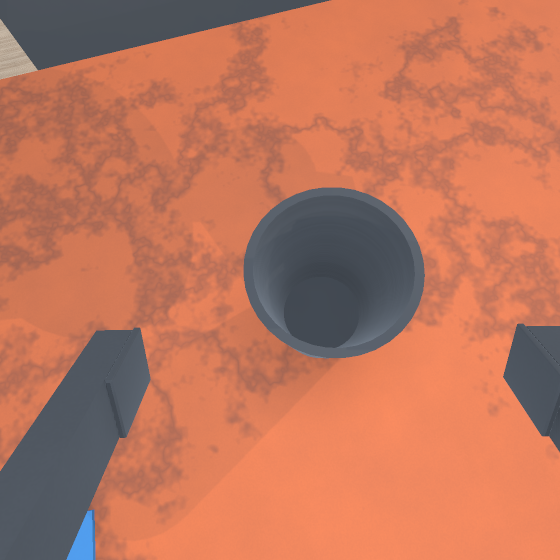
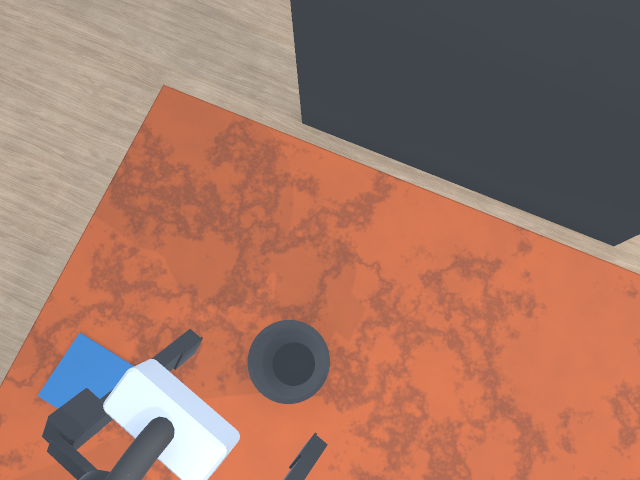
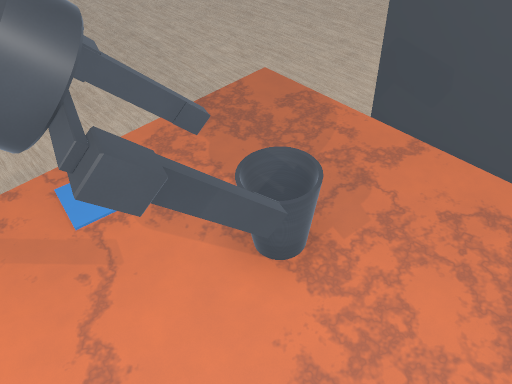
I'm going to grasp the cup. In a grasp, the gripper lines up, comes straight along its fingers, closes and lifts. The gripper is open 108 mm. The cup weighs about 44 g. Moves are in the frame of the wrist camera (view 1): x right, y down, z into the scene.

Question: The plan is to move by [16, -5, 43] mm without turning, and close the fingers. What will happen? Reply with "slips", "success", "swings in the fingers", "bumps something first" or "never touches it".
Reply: success

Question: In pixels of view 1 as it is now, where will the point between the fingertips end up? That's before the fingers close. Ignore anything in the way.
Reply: [354, 320]
